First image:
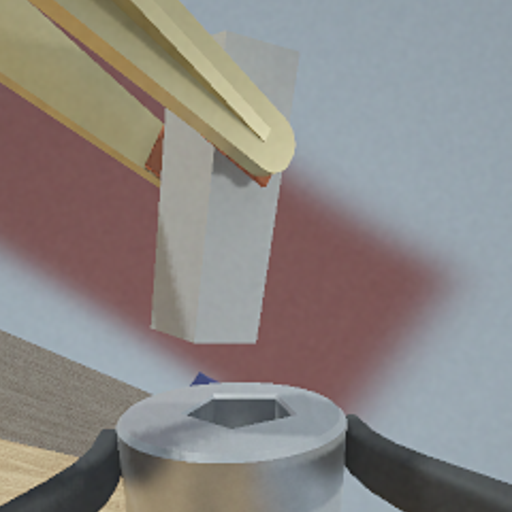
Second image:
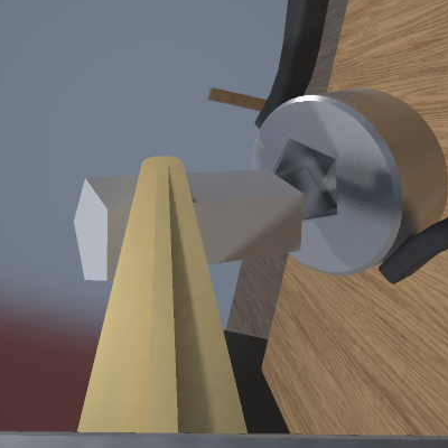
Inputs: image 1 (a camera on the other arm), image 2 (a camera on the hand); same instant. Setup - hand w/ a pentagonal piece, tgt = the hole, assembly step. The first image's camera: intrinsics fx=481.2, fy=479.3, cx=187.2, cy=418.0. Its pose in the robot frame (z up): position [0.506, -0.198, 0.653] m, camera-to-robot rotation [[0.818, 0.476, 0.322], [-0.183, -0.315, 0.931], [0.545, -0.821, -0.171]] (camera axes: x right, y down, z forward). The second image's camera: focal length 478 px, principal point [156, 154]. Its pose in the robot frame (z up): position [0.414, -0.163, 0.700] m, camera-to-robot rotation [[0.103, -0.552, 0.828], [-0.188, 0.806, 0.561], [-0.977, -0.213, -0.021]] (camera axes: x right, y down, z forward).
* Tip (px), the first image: [205, 332]
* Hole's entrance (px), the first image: [239, 408]
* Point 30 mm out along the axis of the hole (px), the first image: [236, 309]
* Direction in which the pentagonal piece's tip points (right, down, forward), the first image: [-0.10, 0.93, 0.37]
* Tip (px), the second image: [274, 214]
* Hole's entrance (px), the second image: [303, 183]
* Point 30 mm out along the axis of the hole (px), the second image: [245, 200]
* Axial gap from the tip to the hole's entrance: 24.3 mm
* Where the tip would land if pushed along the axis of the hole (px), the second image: [321, 199]
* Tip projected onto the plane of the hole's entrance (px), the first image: [209, 411]

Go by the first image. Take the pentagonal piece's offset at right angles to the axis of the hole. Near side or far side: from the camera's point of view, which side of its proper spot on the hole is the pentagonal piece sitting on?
Near side

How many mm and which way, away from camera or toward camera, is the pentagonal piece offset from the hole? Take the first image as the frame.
2.2 mm toward the camera.

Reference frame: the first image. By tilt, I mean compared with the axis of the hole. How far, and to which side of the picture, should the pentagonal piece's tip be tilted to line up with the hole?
9° to the right

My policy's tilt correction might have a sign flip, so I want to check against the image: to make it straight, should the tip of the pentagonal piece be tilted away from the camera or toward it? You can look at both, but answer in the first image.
The tip should be tilted toward the camera.

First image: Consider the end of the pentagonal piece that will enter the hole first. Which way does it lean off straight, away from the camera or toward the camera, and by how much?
Away from the camera, 2°
